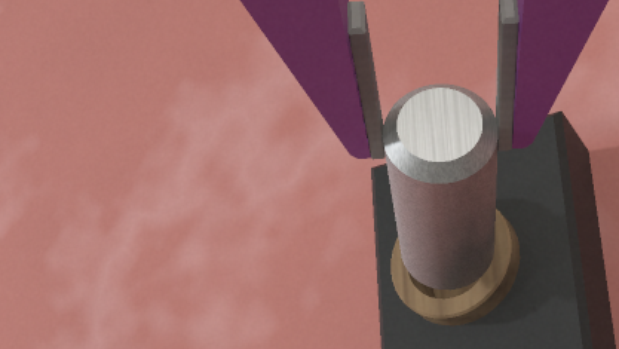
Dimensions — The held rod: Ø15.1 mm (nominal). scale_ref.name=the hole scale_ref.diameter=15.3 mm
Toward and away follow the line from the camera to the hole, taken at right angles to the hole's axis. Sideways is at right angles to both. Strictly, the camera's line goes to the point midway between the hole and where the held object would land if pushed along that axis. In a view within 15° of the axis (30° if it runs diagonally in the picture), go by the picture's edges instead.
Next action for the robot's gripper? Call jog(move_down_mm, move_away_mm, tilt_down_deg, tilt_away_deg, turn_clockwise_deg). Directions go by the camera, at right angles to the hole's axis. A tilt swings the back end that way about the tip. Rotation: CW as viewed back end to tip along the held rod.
jog(0.2, 1.0, 18, 14, 0)
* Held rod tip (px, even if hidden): [447, 252]
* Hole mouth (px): [448, 254]
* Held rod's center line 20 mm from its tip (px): [444, 192]
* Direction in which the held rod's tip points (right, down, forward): [0.04, 0.36, 0.93]
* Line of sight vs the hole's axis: 32.5 deg
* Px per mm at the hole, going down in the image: 6.1
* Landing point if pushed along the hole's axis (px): [453, 257]
